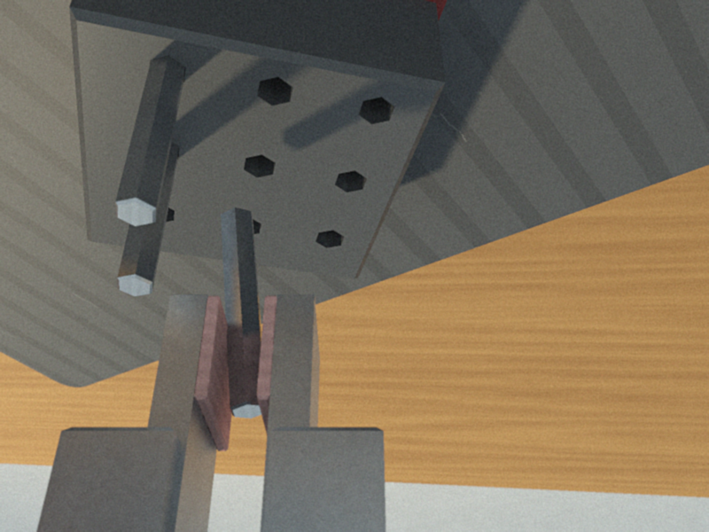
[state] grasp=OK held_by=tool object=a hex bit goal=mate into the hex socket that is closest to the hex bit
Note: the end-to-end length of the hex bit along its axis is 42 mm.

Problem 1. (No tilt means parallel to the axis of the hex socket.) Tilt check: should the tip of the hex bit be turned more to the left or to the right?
right

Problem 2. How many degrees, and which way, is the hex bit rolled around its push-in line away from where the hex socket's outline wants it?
14.1° counterclockwise.

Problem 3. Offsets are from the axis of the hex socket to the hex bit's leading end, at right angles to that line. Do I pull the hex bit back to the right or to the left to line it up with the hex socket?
right

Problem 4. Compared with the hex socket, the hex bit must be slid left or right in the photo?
Right

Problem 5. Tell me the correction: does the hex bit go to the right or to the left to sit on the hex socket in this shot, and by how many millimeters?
To the right, 3.5 millimeters

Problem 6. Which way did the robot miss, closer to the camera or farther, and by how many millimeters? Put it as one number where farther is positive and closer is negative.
+2.3 mm

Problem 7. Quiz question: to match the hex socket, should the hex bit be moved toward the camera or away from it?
Toward it

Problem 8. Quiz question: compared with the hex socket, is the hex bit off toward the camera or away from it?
Away from it
